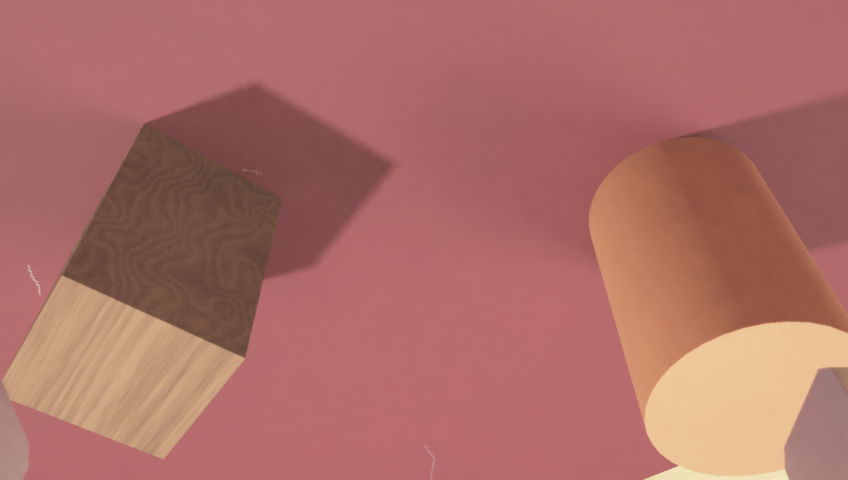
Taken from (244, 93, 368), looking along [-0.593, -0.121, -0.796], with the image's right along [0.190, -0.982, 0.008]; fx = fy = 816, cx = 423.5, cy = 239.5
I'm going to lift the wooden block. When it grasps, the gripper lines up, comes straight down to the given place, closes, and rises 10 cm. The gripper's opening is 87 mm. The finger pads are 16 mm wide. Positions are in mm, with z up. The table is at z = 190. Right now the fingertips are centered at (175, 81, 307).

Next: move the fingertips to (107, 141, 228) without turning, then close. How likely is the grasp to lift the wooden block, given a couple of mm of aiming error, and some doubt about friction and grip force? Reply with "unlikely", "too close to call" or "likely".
likely
